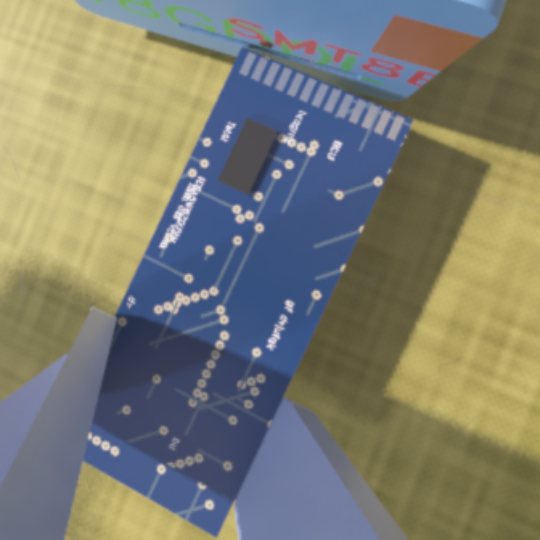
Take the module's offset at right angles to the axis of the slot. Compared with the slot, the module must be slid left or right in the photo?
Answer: Left
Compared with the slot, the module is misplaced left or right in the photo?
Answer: Right
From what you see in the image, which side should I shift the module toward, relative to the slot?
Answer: The left
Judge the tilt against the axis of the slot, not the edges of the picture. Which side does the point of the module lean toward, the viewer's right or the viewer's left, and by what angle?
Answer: The viewer's right, 6°
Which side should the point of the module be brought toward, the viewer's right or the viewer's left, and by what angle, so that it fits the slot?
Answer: The viewer's left, 6°
